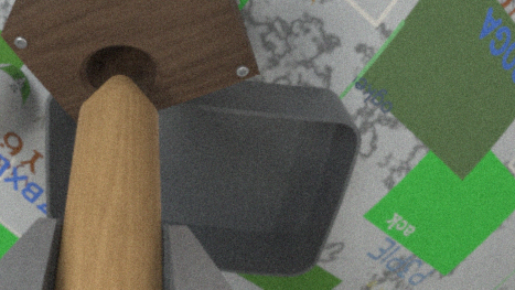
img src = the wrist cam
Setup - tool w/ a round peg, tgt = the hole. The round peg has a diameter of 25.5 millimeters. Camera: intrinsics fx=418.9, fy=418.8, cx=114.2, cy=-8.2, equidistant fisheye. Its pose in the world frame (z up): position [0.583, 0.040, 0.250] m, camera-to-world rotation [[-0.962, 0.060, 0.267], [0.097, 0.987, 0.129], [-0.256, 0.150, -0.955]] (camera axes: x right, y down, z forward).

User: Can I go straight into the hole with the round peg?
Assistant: Yes. It's lined up and straight, so slide it straight in.
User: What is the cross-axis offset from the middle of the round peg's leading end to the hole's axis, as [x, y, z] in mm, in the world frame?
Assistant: [0.0, 0.0, 0.0]
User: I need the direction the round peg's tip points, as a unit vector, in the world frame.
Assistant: [0.15, -0.41, -0.90]
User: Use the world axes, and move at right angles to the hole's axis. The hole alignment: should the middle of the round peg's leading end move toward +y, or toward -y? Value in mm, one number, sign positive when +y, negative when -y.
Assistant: 0.0
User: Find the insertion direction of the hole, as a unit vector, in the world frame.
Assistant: [0.15, -0.41, -0.90]
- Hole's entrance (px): (120, 76)
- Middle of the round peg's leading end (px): (120, 84)
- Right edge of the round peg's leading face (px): (133, 85)
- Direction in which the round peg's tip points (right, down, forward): [0.05, -0.53, 0.84]
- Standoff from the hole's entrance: 4.1 mm
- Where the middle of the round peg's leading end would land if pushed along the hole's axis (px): (120, 76)
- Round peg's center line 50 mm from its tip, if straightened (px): (112, 213)
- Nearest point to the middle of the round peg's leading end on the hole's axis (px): (120, 84)
